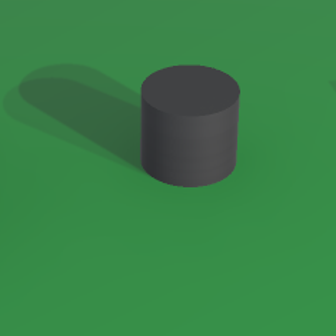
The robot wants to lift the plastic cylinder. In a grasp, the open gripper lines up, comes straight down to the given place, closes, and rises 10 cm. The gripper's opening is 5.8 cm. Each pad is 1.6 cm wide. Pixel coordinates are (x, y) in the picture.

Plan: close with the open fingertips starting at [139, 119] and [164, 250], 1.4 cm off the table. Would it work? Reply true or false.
false
